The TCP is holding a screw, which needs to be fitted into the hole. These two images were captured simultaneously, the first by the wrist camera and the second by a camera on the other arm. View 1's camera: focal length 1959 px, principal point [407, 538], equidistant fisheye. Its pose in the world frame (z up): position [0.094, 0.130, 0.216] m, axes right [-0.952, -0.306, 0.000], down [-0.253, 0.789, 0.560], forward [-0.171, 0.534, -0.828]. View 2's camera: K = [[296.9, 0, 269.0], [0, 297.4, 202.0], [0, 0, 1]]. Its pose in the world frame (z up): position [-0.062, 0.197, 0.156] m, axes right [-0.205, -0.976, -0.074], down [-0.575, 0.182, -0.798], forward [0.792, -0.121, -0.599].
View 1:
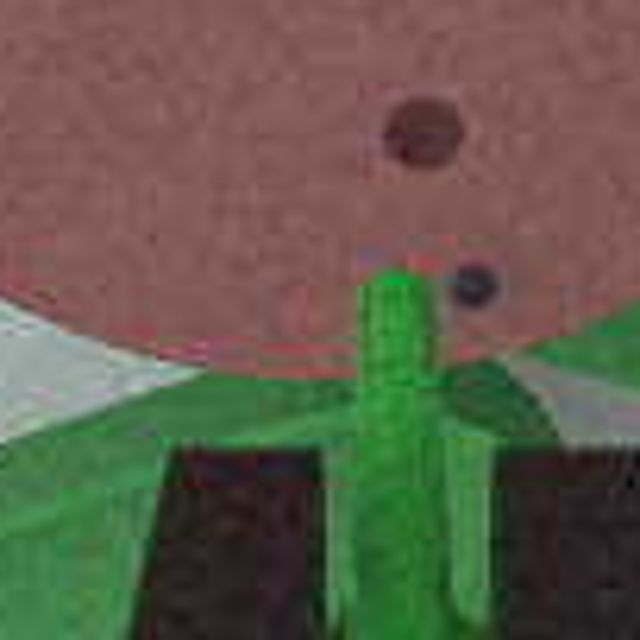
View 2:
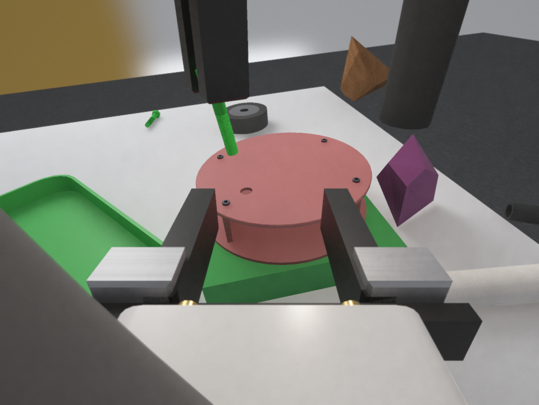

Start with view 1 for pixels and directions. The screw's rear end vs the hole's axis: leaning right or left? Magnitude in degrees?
Right, 1 degree
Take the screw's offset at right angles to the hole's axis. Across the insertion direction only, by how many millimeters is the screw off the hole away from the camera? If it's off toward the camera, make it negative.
+3.2 mm
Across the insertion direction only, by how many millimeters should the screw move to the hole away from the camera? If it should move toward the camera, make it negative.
-3.2 mm
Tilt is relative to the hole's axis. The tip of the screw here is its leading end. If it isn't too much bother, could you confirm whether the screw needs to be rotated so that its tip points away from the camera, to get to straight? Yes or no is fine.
Yes
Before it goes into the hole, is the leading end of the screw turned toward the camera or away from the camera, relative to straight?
toward
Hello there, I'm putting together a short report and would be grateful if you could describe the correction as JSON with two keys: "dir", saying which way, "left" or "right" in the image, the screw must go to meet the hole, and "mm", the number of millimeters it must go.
{"dir": "right", "mm": 2.4}
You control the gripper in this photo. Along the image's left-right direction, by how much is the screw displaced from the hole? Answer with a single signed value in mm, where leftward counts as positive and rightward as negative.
+2.4 mm
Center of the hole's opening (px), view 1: [424, 134]
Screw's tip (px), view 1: [394, 298]
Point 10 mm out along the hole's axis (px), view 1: [424, 183]
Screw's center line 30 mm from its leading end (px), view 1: [403, 576]
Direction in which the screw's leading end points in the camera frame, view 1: [-0.02, -0.66, 0.75]
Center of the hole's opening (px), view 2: [246, 190]
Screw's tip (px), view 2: [232, 152]
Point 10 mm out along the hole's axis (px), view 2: [243, 175]
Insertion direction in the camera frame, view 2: [0.07, 0.80, 0.60]
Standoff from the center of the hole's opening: 23.4 mm
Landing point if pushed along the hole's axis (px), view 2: [239, 190]
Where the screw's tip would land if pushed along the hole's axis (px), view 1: [395, 170]
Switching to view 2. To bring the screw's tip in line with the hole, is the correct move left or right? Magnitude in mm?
Right, 3.8 mm
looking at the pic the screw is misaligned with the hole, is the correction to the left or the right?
to the right
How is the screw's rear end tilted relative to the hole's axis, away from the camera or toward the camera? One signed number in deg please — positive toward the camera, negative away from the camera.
4
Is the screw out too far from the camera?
Yes
